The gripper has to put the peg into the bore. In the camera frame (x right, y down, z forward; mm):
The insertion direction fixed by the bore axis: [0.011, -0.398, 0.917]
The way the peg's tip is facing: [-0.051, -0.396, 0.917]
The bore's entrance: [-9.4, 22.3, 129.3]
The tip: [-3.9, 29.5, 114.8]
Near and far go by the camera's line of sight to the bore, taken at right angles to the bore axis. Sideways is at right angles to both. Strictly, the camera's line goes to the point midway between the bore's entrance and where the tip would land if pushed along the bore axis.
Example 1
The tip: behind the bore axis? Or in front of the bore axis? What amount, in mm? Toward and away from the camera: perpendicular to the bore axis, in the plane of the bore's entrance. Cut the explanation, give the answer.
Behind, 0.2 mm

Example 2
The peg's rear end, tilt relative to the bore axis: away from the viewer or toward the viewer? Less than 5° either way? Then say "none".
none

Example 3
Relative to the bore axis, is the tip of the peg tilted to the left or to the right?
Left

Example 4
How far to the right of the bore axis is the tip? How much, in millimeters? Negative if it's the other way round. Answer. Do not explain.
5.7
